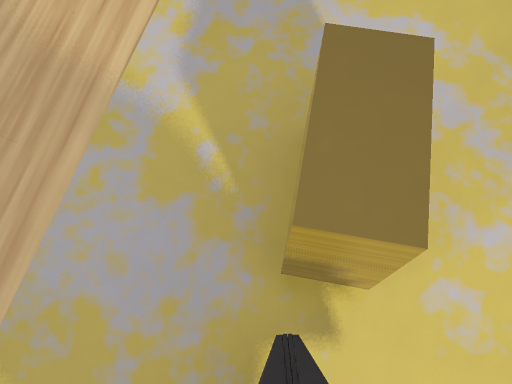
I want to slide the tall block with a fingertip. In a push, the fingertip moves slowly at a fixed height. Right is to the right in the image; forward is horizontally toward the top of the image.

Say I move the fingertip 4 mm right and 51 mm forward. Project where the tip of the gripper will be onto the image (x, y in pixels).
(292, 200)

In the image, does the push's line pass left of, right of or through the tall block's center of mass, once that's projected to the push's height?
Left of it

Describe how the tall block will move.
It slides, and turns clockwise by about 20° (seen from above).
